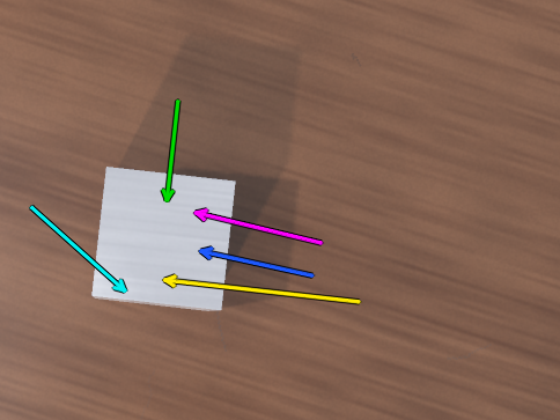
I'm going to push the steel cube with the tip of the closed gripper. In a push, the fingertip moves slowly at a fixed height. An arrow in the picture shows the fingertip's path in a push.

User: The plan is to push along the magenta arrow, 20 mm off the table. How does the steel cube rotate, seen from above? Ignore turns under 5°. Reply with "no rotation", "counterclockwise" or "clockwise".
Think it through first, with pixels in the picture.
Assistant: The push goes from [320, 242] to [196, 212].
In the picture, it goes mostly left.
The center of mass is at [160, 243].
The push's line passes above the center of mass.
Pushing left, above the center of mass, turns it counterclockwise.
Answer: counterclockwise
